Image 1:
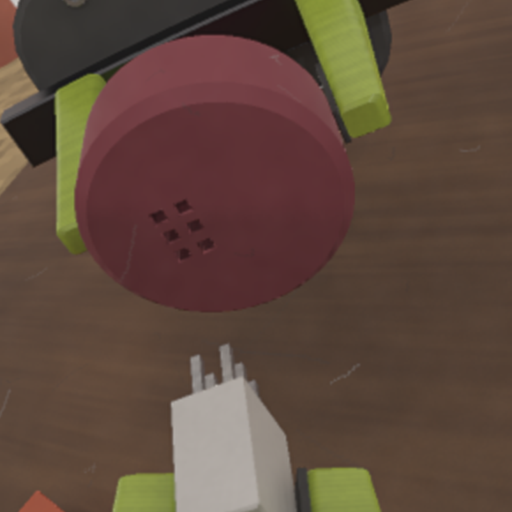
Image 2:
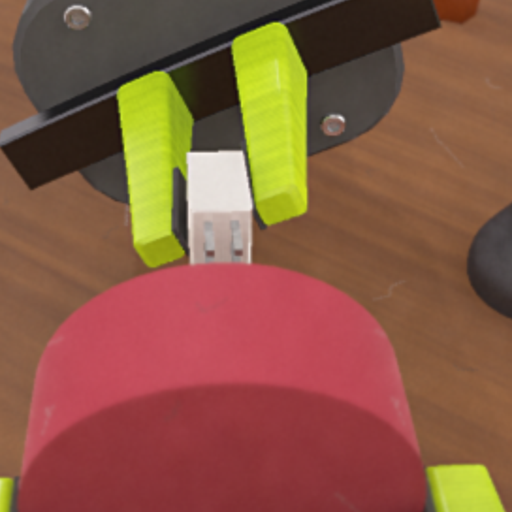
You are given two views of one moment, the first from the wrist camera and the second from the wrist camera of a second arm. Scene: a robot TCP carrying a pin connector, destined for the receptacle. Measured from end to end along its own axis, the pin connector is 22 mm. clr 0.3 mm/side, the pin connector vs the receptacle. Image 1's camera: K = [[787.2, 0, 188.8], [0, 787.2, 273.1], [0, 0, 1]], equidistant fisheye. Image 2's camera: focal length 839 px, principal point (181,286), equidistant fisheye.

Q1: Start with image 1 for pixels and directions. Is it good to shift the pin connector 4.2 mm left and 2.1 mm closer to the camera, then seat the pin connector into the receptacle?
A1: Yes. It's already straight, so go ahead.
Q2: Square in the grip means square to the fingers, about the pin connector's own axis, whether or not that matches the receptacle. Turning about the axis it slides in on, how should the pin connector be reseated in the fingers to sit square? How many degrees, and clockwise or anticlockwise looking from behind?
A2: 25 degrees clockwise
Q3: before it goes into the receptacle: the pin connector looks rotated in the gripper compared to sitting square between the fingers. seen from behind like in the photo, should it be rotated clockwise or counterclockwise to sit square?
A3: clockwise
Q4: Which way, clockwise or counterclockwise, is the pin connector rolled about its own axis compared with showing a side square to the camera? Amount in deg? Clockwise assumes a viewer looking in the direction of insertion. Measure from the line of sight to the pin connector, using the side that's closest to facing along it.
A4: 21° counterclockwise
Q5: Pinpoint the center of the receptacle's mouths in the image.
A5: (183,231)
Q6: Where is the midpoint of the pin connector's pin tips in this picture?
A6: (225,372)
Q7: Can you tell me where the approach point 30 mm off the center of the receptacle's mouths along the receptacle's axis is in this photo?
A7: (187,408)
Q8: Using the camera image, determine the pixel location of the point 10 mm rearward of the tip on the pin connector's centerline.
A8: (233,444)
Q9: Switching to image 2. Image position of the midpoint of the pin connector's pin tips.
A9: (224,275)
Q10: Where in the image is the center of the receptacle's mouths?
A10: (264,391)
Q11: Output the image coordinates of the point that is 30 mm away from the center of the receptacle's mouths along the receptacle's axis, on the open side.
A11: (245,220)
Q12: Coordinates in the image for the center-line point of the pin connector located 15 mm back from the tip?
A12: (217,209)
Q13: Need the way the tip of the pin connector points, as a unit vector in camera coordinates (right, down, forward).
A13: [0.02, 0.63, -0.78]
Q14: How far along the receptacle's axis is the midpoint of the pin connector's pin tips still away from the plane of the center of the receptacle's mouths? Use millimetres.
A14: 23.2 mm
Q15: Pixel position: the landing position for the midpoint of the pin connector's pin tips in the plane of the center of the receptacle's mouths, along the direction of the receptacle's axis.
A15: (234,415)
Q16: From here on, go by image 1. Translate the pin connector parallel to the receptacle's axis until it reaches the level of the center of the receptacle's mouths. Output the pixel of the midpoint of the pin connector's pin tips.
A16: (215,243)
